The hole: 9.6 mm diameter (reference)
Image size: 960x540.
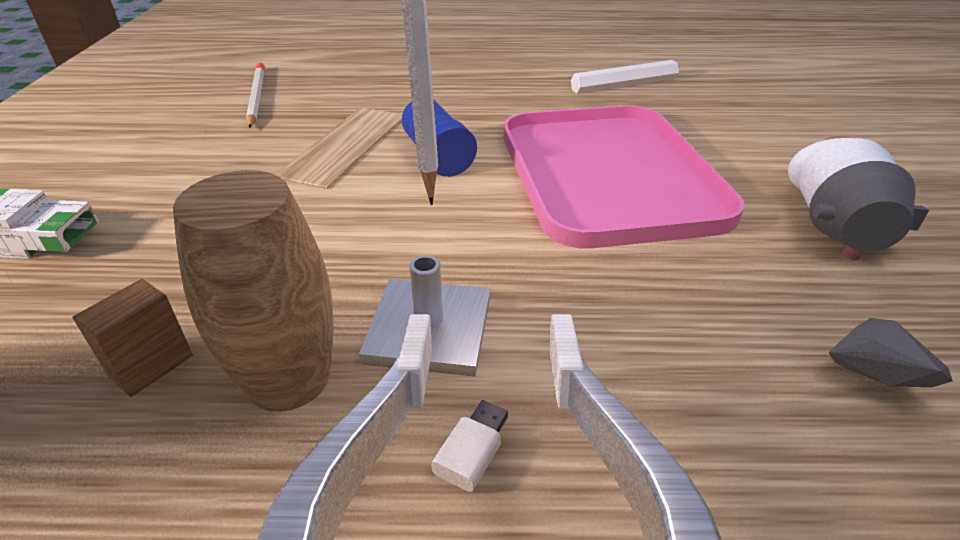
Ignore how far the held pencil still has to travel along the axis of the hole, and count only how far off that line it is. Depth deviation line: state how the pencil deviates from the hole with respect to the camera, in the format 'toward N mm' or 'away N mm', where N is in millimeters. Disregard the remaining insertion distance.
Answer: away 1.1 mm

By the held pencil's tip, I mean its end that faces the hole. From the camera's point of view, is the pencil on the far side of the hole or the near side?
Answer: The far side

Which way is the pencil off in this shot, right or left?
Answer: It's off to the right.

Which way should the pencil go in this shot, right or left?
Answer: It should go left.

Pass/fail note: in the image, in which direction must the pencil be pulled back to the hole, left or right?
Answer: Left
